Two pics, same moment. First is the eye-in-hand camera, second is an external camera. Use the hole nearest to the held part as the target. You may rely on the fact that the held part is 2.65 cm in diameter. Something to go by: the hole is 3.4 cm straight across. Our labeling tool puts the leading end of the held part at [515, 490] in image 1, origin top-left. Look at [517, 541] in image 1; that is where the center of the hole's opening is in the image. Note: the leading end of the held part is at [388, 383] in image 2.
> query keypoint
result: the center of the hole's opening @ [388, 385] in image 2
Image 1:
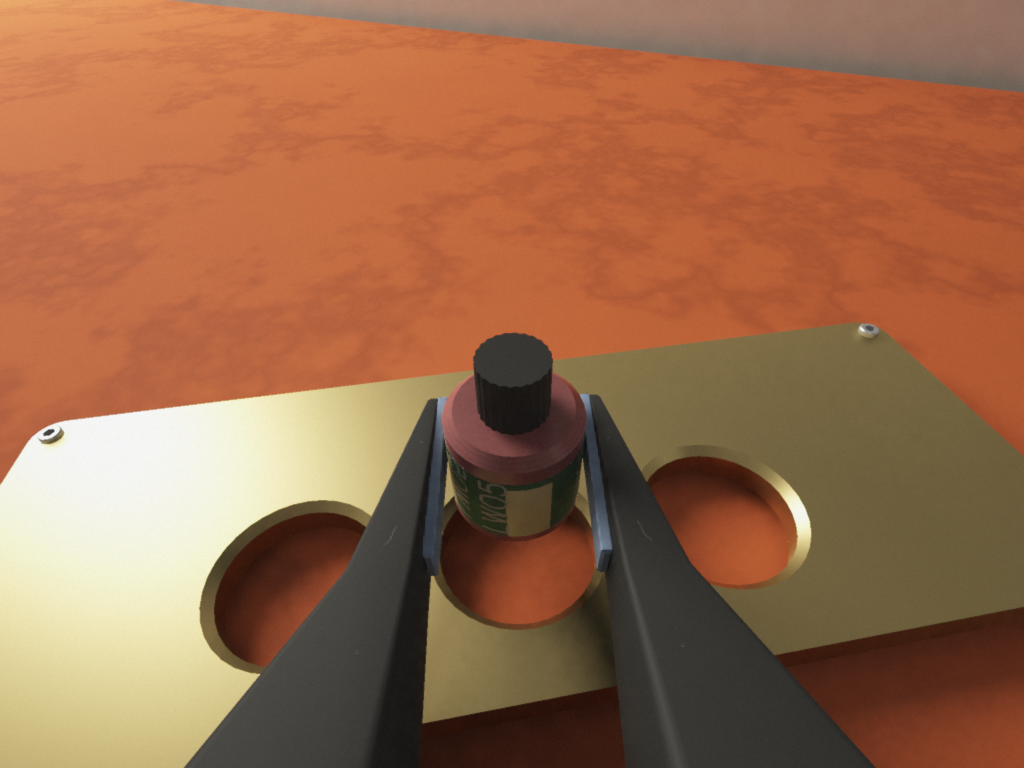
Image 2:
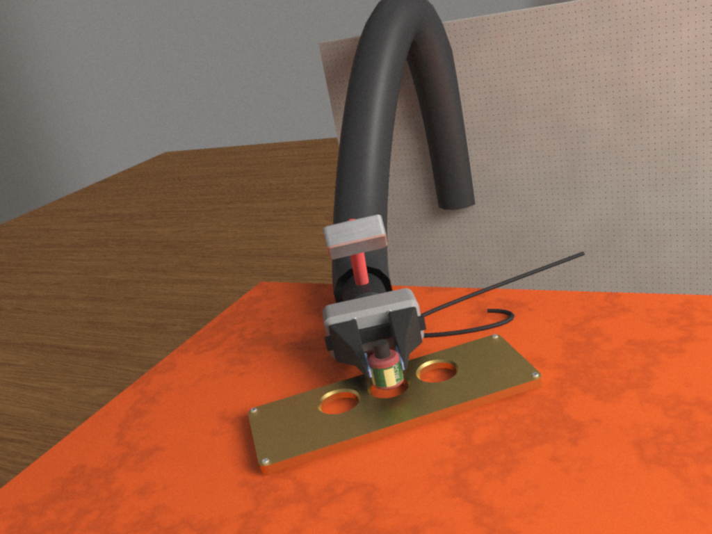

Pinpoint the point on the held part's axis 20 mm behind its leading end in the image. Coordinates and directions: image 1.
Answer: [514, 431]

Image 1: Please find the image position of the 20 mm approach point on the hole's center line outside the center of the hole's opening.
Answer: [516, 483]

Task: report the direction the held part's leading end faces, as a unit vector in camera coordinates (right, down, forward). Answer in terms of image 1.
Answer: [0.02, 0.69, 0.72]

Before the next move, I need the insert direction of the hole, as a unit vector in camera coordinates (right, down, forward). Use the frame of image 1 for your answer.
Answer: [0.02, 0.74, 0.67]

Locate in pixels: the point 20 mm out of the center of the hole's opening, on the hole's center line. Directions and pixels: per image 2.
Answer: [384, 366]

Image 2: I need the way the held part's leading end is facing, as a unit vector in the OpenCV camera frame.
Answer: [0.19, 0.93, 0.32]

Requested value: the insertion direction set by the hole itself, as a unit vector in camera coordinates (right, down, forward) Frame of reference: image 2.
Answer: [0.19, 0.91, 0.37]

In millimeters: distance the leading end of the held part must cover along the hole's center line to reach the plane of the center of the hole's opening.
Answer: 7 mm

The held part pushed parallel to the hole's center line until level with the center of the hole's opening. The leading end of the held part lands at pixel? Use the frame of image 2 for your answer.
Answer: [390, 390]

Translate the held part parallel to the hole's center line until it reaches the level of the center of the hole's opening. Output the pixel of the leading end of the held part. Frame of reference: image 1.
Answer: [516, 509]

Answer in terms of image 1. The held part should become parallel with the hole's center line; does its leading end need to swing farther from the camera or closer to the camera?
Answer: Closer

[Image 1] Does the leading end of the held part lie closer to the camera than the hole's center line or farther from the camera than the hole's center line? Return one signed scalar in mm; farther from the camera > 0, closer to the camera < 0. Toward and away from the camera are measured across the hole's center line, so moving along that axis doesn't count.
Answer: 8

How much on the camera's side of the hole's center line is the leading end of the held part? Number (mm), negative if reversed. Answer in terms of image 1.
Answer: -8

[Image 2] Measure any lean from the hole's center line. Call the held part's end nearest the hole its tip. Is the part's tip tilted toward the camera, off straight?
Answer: Yes.

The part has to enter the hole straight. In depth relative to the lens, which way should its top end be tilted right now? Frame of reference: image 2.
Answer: Toward the lens
